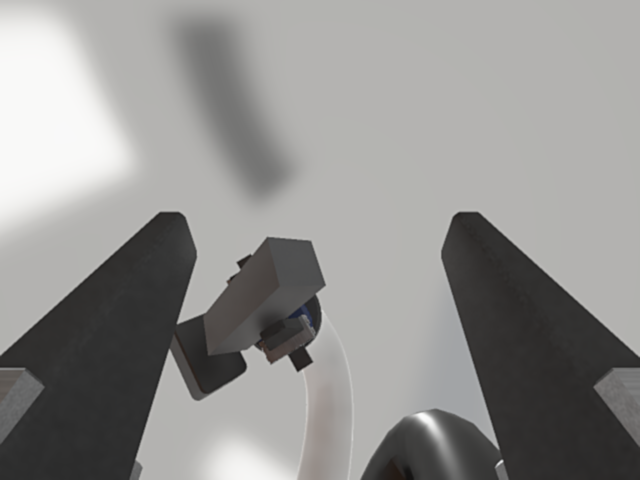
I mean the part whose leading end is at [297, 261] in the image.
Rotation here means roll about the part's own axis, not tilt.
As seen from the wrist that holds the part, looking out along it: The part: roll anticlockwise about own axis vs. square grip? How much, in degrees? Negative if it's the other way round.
18
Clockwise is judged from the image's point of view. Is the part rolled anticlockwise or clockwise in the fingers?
clockwise
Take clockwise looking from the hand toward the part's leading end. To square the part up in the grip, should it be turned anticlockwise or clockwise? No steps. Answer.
clockwise
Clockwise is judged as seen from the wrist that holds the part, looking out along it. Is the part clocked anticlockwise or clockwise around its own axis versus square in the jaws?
anticlockwise
